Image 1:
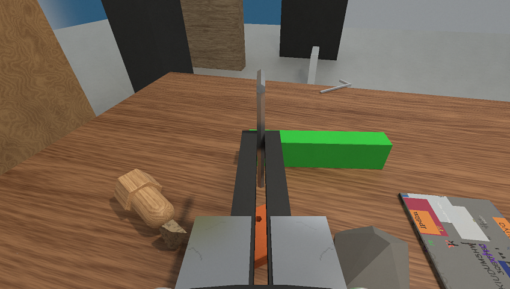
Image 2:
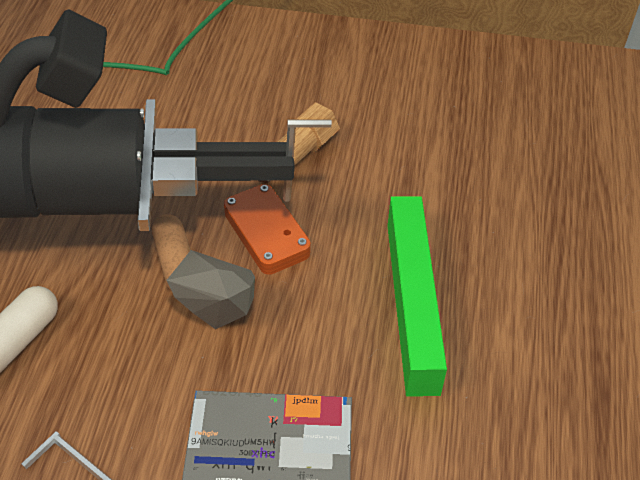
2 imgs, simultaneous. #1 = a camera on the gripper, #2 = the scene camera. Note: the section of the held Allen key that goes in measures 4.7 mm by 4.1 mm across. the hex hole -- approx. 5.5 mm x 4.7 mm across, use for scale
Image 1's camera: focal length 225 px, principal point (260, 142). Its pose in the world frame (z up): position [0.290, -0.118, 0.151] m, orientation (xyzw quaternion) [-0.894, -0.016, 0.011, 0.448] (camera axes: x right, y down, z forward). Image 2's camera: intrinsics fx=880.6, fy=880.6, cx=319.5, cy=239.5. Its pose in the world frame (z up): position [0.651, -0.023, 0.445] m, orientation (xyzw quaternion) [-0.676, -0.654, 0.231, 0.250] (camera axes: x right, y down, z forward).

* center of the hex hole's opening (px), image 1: (258, 218)
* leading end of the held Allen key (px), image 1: (260, 185)
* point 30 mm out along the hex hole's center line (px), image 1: (257, 190)
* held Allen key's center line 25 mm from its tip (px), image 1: (260, 153)
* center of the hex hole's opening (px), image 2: (287, 232)
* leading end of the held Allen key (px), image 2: (286, 199)
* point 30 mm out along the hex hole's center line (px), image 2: (286, 201)
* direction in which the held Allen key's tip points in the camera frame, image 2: [-0.07, 0.64, 0.77]
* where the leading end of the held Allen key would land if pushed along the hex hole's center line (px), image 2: (287, 235)
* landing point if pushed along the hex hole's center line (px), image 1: (261, 218)
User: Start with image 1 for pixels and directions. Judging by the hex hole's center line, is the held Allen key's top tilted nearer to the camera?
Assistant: no
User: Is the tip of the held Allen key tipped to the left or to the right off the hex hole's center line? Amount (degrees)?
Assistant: 0.3° left
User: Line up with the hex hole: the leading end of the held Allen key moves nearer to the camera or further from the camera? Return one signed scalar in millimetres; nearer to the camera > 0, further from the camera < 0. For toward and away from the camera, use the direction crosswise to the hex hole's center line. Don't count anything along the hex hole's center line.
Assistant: 0
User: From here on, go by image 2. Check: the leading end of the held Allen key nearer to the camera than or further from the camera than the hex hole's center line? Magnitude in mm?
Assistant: 2 mm nearer
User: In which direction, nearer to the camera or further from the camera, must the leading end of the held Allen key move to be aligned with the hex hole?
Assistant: further
